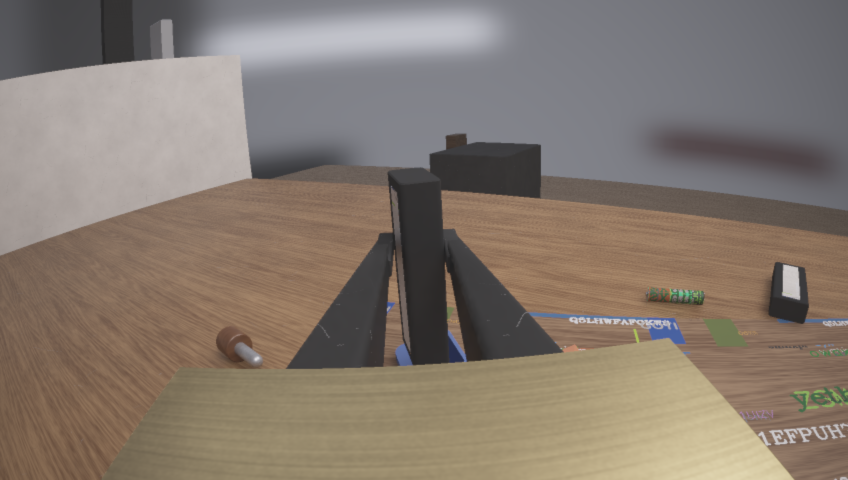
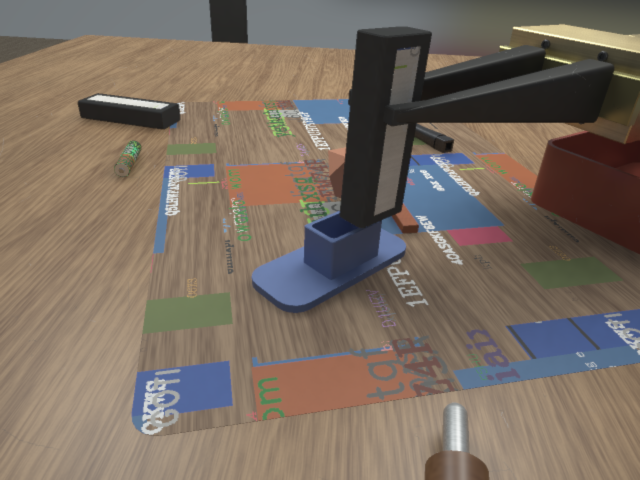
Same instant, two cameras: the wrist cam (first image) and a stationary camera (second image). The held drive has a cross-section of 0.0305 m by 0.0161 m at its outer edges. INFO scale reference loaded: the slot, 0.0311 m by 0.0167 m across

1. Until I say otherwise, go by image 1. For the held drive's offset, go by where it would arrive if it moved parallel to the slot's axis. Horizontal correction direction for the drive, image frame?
right
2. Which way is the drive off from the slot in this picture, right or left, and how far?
Left, 7.0 mm
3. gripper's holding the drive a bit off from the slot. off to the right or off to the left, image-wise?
to the left
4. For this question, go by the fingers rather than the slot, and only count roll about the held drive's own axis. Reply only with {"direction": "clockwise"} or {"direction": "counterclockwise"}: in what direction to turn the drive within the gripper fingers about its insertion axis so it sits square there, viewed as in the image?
{"direction": "clockwise"}
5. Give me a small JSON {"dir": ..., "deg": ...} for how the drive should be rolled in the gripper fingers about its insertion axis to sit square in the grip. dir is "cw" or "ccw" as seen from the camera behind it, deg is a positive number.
{"dir": "cw", "deg": 12}
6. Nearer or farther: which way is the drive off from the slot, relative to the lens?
Nearer
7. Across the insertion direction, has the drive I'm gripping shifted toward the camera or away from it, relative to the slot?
It has shifted toward the camera.
